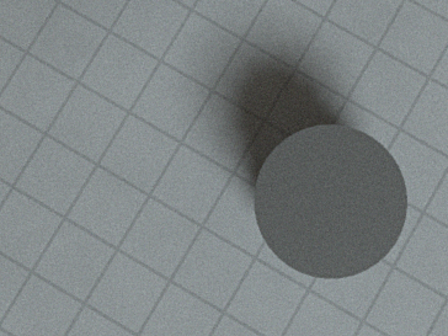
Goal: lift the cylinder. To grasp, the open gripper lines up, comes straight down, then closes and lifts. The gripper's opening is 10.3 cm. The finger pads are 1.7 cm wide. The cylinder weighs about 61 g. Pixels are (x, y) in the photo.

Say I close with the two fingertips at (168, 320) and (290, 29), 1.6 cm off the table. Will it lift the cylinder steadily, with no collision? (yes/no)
no
